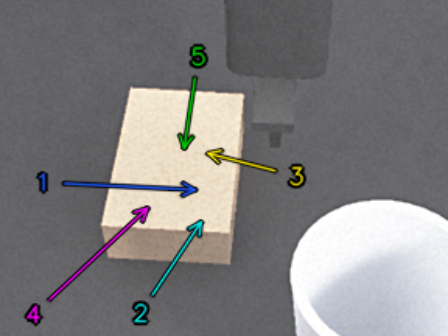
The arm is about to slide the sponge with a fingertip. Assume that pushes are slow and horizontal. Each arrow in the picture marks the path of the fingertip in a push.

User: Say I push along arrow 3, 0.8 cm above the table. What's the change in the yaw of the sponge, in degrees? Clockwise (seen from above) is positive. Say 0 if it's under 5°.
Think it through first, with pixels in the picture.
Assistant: The push goes from (275, 170) to (208, 153).
In the picture, it goes mostly left.
The center of mass is at (178, 172). Projected to the push's height, it's at (179, 178).
The push's line passes above the center of mass.
Pushing left, above the center of mass, turns it counterclockwise.
Answer: -10
